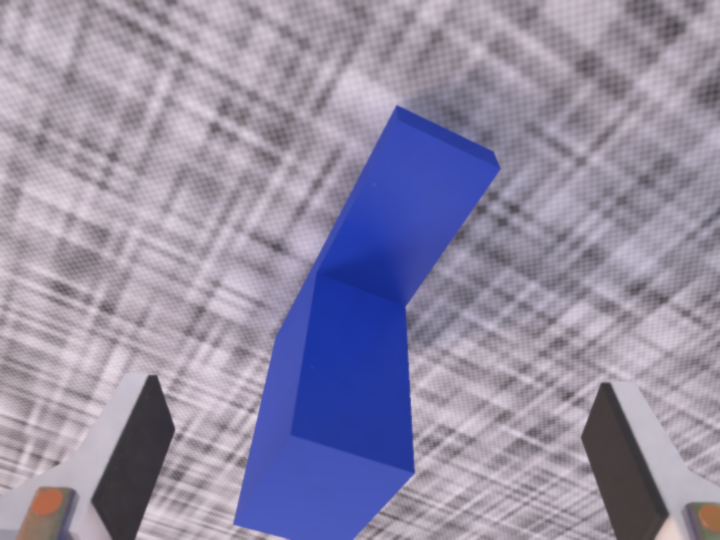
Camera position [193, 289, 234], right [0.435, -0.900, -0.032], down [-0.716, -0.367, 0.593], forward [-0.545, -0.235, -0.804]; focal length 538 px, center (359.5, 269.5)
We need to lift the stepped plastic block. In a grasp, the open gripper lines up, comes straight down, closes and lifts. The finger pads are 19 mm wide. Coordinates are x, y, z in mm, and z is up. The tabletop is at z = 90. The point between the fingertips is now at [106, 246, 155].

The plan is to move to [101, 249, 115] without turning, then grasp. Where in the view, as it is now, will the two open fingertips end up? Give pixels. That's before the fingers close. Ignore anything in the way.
[195, 302] and [525, 306]

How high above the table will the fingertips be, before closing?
25 mm

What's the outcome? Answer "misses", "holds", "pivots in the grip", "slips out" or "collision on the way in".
slips out
